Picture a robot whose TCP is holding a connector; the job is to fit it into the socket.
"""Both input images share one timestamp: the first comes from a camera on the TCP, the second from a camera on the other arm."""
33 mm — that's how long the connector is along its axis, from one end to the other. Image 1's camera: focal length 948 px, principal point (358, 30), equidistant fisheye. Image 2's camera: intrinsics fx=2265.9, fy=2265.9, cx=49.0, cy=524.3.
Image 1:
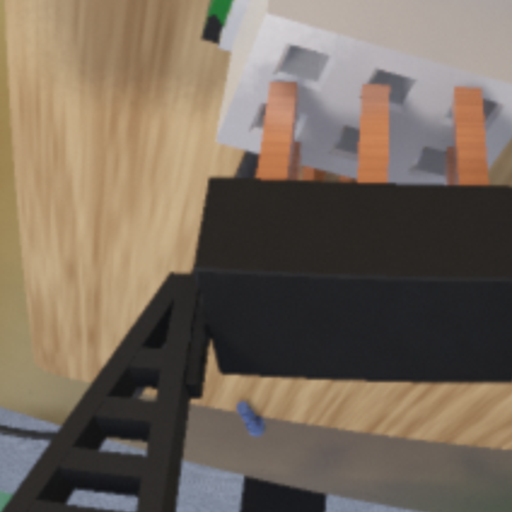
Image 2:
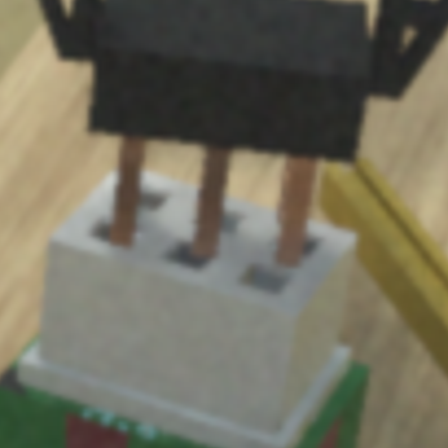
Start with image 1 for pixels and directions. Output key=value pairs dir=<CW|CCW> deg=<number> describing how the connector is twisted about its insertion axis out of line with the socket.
dir=CCW deg=20
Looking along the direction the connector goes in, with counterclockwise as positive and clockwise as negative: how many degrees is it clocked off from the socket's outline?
20°
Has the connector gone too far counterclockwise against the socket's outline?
Yes
